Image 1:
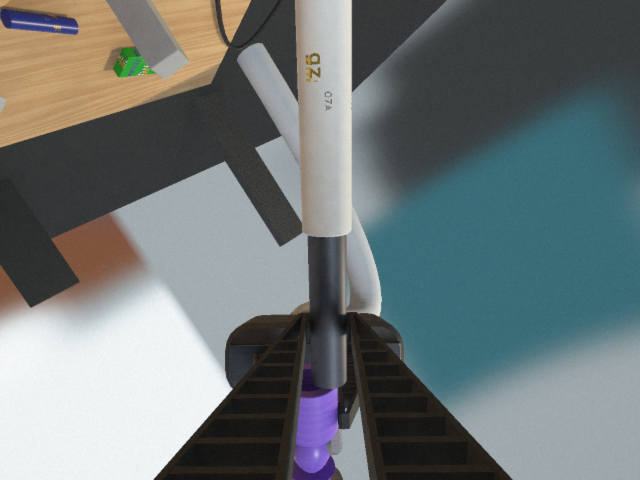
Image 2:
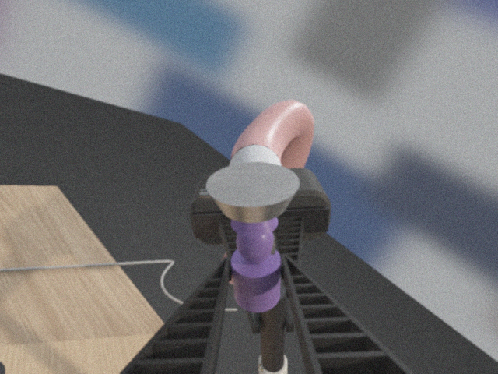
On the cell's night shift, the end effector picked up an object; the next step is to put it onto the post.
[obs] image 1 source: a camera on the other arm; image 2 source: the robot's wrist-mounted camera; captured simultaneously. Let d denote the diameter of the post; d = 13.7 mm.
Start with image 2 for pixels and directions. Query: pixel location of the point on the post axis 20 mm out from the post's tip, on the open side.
(272, 260)
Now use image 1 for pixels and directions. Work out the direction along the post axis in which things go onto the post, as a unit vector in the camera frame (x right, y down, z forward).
[-0.02, -0.97, -0.25]
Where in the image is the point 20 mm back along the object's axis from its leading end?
(310, 421)
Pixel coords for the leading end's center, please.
(309, 379)
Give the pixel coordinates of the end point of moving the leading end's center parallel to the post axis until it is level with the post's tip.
(309, 371)
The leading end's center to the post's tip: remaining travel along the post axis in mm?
3.7 mm
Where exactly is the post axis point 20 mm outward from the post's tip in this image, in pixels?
(329, 422)
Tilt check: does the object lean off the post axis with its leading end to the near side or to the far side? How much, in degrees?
1 deg to the near side
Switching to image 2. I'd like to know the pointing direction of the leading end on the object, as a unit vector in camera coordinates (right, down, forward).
[0.04, 0.87, 0.49]
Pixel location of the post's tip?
(272, 290)
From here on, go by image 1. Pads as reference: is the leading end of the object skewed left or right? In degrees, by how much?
0 deg
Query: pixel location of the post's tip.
(329, 378)
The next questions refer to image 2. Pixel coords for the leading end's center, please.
(257, 293)
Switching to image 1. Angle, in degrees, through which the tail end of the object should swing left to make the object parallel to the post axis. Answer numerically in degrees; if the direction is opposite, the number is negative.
0
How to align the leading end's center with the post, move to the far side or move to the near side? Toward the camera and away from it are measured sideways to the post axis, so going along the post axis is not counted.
near side
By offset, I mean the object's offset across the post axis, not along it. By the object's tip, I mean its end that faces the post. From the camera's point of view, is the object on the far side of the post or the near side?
The far side
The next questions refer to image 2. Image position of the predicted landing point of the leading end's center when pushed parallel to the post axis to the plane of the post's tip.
(257, 298)
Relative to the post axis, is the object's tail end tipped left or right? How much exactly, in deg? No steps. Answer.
0 deg
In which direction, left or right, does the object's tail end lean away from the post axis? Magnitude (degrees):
0 deg
